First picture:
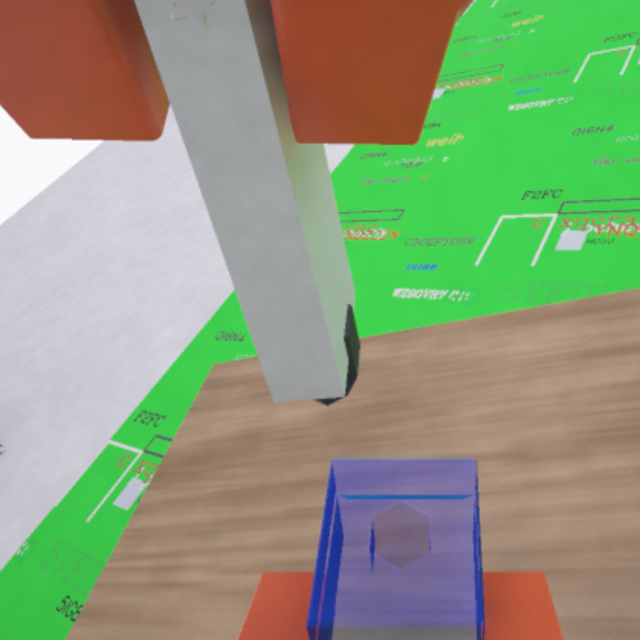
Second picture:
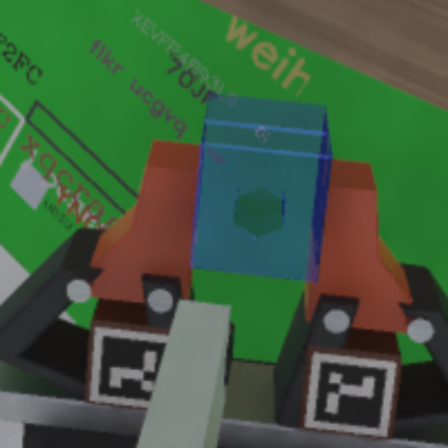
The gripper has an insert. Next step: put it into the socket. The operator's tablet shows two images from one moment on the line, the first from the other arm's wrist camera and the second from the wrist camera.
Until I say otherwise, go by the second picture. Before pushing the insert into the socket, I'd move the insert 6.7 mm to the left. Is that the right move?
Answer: No. That move goes the wrong way. Tilt the insert's rear end 4° to the right, pivoting on its leading end. Move the insert 6.7 mm to the right. Then push it straight in.
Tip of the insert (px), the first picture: (329, 388)
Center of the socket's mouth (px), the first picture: (400, 532)
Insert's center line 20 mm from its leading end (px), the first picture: (291, 246)
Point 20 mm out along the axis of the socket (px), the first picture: (394, 442)
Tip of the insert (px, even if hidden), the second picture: (209, 318)
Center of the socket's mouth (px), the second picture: (260, 213)
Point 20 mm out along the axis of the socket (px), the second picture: (258, 281)
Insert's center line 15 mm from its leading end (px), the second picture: (192, 392)
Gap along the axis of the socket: 30.1 mm
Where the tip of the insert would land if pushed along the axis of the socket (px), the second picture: (220, 211)
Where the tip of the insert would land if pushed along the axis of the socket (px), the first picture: (351, 534)
